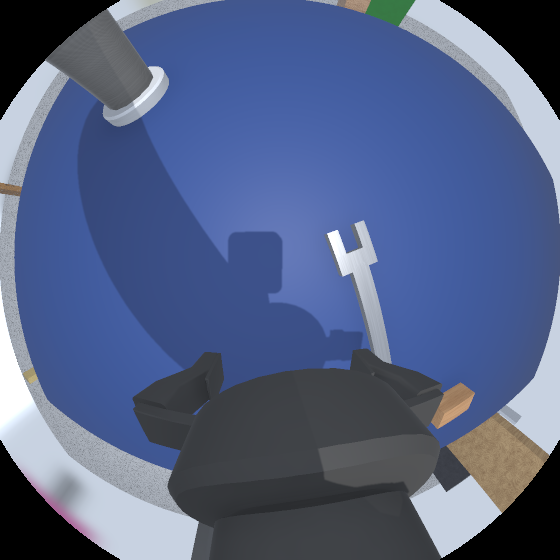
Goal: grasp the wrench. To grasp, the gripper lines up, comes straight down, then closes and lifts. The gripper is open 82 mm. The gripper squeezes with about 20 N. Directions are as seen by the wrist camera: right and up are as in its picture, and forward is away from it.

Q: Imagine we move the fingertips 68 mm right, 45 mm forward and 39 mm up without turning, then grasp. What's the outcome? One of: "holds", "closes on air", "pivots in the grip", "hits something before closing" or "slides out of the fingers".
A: holds
